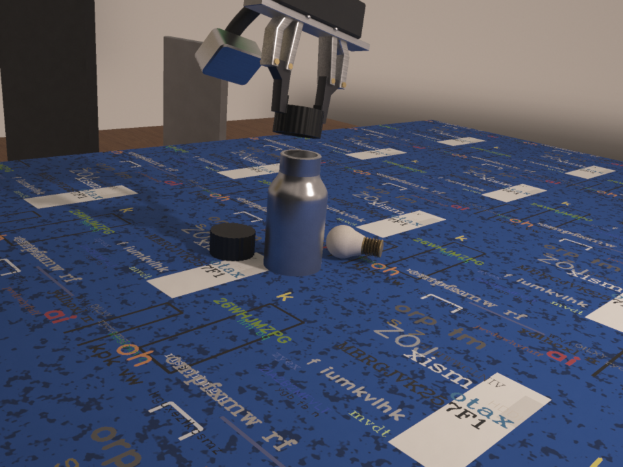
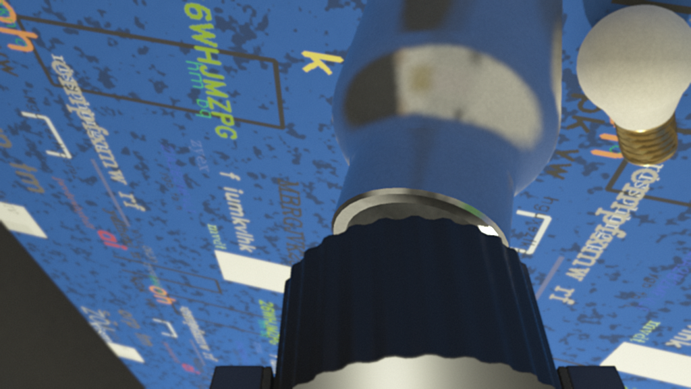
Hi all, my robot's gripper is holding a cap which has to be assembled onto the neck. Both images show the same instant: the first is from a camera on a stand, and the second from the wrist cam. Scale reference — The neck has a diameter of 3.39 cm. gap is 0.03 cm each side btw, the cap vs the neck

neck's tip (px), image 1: (300, 153)
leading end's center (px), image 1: (296, 135)
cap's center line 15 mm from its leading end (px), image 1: (299, 116)
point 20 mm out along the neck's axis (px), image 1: (302, 129)
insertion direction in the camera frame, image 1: [-0.08, 0.94, 0.34]
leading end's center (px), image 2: (405, 298)
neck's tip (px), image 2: (416, 248)
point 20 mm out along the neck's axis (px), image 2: (396, 346)
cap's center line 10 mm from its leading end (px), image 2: (409, 353)
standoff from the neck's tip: 14.4 mm
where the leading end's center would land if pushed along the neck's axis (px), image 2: (419, 228)
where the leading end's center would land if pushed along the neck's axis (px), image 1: (295, 152)

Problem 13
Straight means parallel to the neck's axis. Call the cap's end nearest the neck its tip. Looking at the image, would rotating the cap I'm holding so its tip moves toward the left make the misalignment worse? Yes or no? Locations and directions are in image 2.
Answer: Yes

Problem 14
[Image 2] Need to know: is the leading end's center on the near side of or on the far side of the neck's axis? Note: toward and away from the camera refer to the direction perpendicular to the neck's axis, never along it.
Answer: near side

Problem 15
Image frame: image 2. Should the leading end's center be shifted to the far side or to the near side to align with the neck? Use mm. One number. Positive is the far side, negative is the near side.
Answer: 6.7

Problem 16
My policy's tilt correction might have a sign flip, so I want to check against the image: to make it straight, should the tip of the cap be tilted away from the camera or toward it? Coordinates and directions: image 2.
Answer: The tip should be tilted toward the camera.

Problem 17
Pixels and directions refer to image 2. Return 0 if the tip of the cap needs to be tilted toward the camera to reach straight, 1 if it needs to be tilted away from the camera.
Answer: 0

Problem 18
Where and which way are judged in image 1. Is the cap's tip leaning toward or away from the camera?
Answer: It's leaning toward the camera.

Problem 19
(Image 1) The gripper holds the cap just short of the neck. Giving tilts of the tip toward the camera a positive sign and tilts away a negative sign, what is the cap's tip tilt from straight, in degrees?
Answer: +15°
